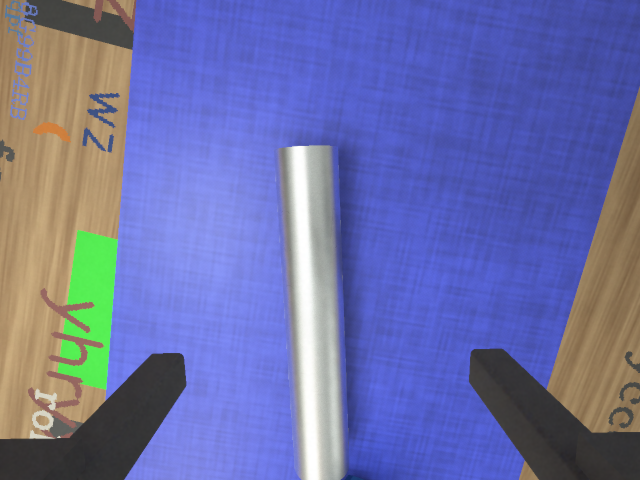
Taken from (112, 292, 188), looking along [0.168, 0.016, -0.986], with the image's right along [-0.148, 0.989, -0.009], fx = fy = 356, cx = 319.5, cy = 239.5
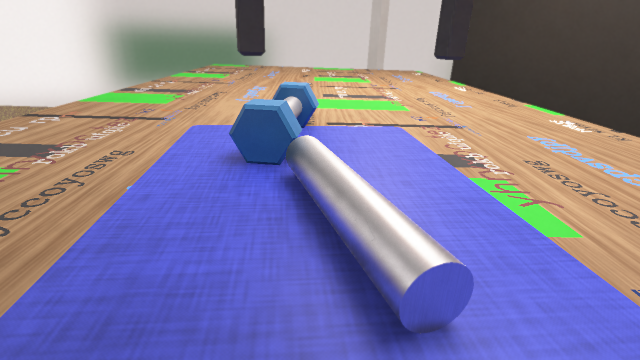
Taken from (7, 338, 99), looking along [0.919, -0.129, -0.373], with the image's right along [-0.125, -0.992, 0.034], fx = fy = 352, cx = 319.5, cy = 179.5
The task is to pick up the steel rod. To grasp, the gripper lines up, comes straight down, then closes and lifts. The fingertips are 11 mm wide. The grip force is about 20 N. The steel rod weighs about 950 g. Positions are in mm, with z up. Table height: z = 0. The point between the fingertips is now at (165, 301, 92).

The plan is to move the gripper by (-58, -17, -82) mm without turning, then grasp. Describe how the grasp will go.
It swings in the fingers, since they grip too far from its center of mass.

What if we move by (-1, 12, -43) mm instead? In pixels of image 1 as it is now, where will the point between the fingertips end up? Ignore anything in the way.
(354, 312)

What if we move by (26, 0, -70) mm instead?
(317, 341)
